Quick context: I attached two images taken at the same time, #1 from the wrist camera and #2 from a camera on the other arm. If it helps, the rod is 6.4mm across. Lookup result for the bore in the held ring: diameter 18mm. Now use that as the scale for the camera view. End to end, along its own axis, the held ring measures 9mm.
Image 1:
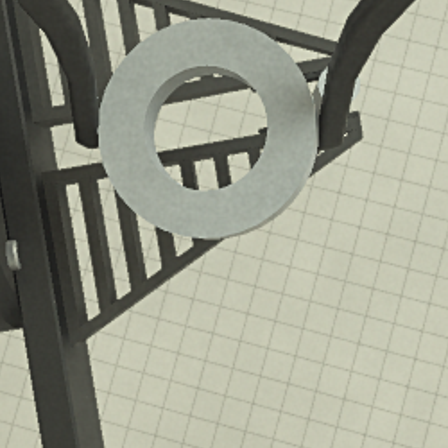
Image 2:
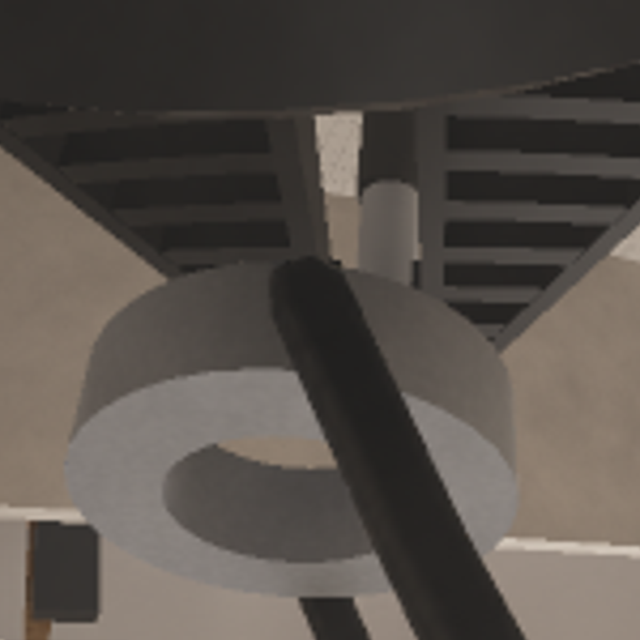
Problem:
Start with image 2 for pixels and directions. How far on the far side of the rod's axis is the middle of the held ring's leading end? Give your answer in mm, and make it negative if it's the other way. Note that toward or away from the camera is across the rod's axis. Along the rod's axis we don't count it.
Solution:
-20
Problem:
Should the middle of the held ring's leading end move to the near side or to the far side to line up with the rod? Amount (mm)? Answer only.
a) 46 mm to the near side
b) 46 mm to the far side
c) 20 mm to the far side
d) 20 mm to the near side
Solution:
c
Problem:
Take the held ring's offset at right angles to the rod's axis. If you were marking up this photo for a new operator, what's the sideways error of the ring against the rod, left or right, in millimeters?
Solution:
Left, 7 mm
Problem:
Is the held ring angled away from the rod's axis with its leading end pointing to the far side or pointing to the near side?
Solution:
Far side
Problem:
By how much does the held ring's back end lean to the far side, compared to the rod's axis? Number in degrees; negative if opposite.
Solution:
-7
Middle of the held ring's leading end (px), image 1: [213, 134]
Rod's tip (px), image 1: [339, 84]
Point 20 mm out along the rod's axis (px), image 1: [352, 63]
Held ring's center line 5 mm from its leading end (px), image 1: [208, 130]
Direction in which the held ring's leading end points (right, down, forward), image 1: [0.19, 0.00, 0.98]
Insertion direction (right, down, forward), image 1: [0.06, 0.01, 1.00]
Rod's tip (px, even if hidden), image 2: [376, 477]
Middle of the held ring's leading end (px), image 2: [298, 405]
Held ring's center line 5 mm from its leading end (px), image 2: [293, 462]
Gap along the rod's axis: 3 mm
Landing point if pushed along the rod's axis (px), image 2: [301, 369]
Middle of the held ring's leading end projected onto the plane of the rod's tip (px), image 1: [213, 136]
